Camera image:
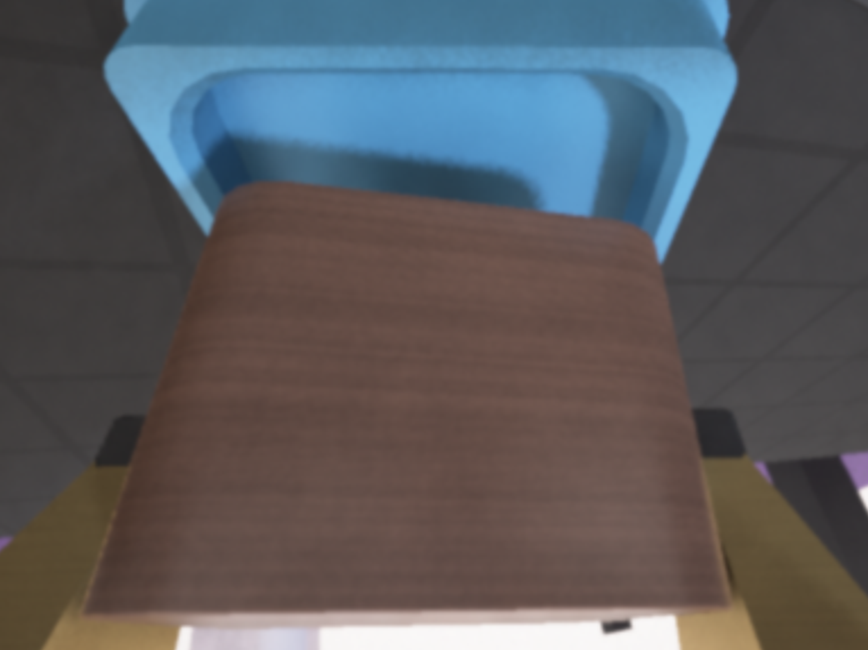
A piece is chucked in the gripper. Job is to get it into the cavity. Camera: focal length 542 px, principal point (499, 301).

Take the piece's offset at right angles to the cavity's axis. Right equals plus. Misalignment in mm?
-0.9 mm

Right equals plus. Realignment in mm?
0.9 mm

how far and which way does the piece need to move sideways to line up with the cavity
0.9 mm right

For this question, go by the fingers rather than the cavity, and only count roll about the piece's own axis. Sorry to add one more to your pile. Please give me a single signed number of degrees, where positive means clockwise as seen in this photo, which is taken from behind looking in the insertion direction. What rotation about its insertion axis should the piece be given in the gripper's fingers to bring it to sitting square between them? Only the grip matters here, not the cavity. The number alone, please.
-10

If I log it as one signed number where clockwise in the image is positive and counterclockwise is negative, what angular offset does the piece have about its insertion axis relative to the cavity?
10°

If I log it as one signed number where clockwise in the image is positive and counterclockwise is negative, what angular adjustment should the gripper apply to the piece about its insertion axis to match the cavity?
-10°

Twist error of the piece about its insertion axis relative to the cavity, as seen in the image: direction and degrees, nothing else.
clockwise 10°

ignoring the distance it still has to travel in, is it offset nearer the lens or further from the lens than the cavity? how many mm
further from the lens, 6.2 mm

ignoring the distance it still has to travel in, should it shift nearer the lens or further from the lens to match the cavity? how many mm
nearer the lens, 6.2 mm

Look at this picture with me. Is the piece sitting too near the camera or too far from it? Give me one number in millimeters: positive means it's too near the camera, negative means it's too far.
-6.2 mm

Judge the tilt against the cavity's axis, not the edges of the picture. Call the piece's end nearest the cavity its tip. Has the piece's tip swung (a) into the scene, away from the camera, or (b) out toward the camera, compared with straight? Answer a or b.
b

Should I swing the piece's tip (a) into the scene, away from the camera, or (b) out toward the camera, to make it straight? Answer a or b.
a

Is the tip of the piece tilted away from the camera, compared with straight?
No
